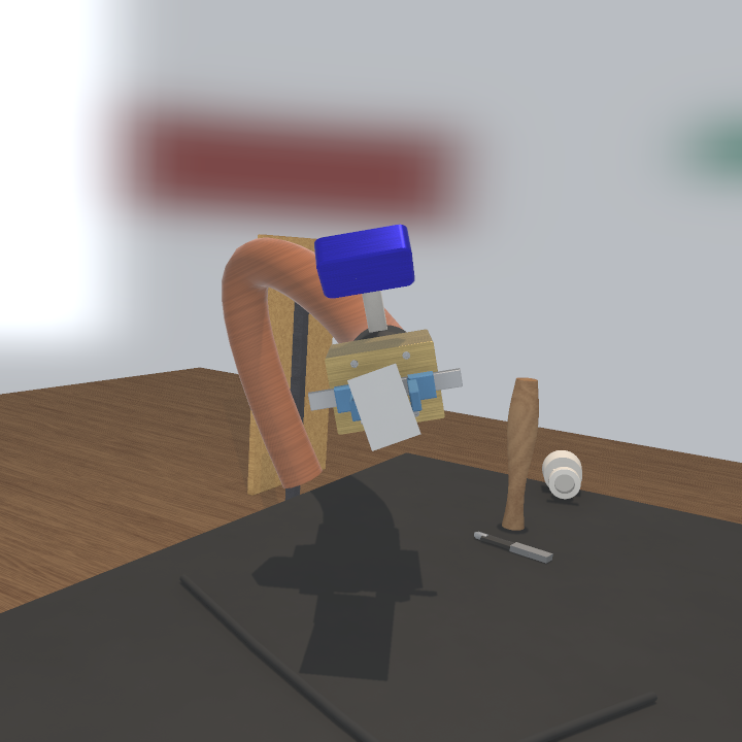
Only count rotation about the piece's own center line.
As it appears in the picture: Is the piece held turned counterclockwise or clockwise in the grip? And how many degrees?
10.4° counterclockwise
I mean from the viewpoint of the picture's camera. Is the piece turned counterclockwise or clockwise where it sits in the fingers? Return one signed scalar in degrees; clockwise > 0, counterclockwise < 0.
-10.4
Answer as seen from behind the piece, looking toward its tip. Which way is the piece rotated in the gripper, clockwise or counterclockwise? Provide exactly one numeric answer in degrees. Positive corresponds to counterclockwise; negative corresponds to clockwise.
-10.4
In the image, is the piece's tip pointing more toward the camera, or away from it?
Toward
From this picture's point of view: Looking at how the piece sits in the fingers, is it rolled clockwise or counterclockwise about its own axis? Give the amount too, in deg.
10.4° counterclockwise
